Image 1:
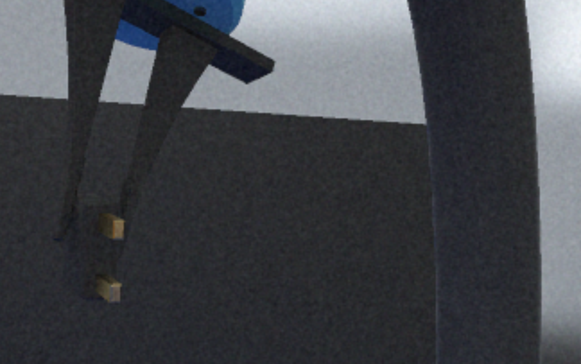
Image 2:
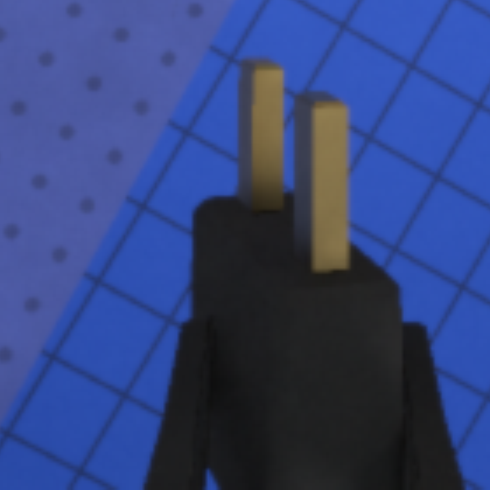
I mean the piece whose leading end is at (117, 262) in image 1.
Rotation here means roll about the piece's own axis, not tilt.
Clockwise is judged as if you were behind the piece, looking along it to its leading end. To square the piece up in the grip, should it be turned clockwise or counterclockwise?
Counterclockwise
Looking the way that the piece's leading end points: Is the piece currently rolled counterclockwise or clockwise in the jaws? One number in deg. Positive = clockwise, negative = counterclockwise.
19
